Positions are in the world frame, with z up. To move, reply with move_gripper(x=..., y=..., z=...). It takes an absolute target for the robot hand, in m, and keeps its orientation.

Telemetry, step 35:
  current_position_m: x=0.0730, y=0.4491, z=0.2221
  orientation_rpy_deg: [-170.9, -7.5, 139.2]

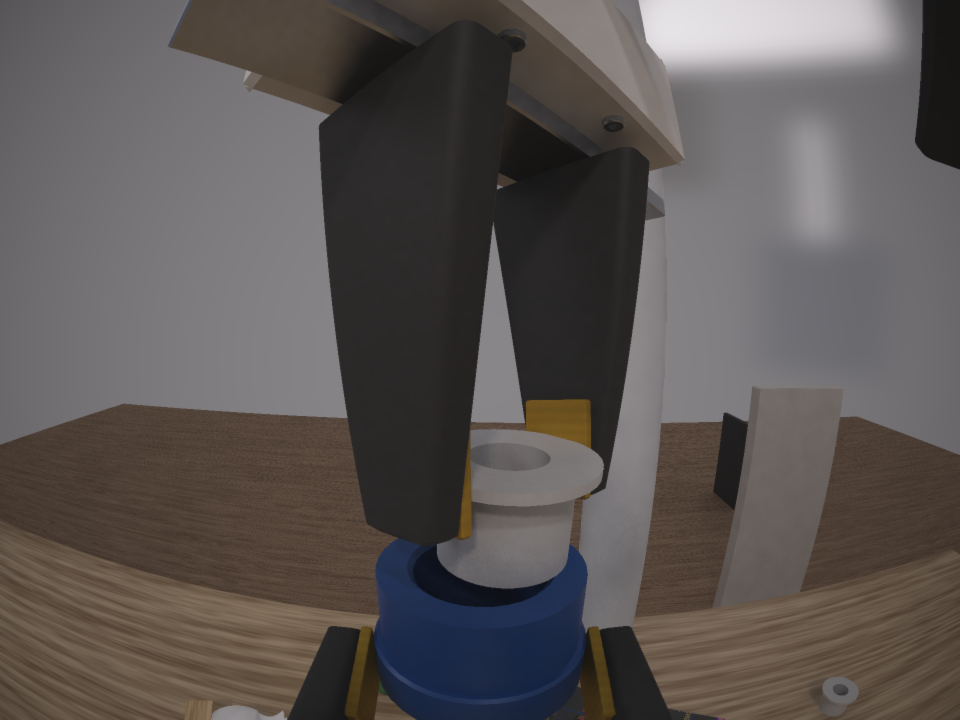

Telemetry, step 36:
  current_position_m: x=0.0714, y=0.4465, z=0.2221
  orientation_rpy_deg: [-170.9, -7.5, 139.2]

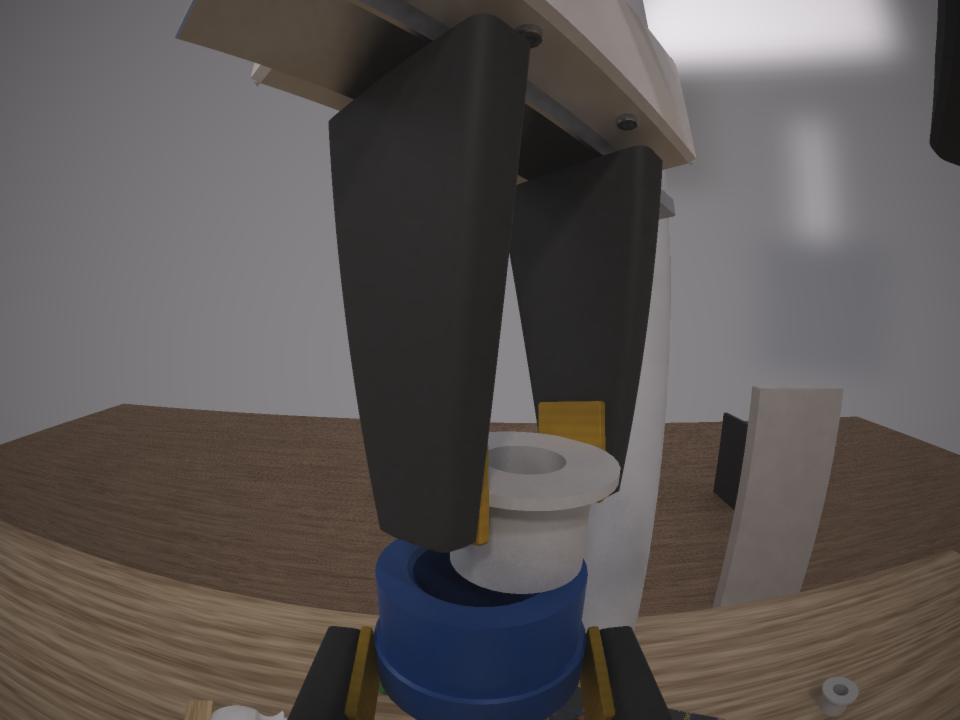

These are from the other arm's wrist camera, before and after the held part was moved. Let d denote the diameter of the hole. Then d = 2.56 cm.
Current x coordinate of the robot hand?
0.0714
